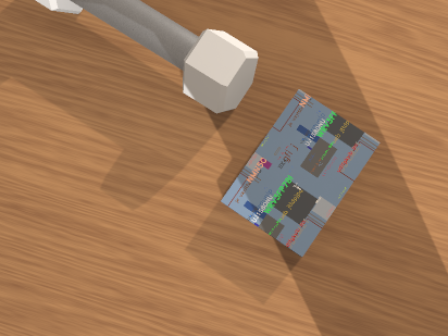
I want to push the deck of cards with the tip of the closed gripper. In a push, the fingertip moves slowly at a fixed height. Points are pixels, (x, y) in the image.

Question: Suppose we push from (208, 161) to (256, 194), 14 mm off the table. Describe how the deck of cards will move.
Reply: It slides, and turns counterclockwise by about 20° (seen from above).
